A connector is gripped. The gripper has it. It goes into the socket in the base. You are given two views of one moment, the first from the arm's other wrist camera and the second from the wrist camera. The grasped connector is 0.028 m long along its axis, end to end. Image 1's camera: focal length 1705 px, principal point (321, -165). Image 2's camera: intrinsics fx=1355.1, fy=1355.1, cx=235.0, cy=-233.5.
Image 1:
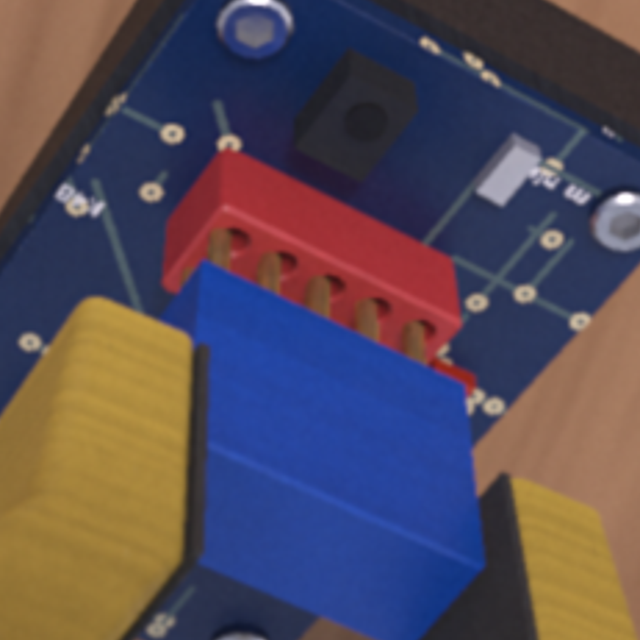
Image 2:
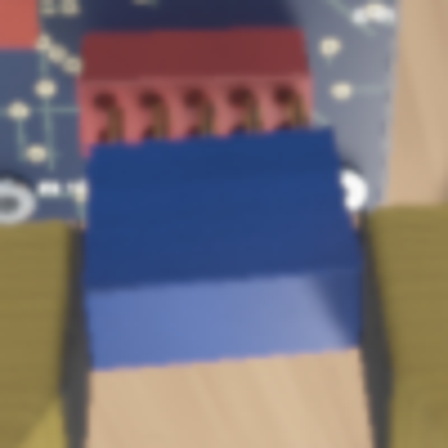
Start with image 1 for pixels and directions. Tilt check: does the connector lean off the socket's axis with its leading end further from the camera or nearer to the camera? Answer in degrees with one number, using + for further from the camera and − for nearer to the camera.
1
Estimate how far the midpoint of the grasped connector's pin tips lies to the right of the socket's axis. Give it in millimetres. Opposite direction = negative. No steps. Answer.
-1
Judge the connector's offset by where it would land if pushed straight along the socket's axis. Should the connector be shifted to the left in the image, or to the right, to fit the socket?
It should be shifted to the right.
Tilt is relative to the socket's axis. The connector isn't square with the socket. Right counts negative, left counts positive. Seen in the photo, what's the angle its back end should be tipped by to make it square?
-2°
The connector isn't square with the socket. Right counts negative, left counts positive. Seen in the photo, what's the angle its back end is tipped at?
2°
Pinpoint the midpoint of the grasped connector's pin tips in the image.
(303, 302)
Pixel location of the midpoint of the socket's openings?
(313, 306)
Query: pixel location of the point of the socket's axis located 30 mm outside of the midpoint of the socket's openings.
(323, 581)
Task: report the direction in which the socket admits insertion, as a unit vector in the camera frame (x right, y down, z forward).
[-0.03, -0.44, 0.90]
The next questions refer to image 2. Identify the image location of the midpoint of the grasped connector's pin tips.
(207, 123)
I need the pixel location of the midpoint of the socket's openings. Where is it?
(196, 118)
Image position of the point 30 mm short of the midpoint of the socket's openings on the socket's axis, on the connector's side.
(203, 335)
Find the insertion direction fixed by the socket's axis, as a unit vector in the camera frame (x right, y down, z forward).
[-0.05, -0.45, 0.89]
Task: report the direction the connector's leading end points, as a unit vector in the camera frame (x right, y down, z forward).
[-0.08, -0.45, 0.89]
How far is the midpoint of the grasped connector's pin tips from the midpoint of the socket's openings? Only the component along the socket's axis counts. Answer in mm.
1 mm
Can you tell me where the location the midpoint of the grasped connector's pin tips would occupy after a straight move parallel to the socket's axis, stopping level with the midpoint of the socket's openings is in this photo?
(207, 120)
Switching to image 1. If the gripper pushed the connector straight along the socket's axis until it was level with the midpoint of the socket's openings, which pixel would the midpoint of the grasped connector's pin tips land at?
(303, 298)
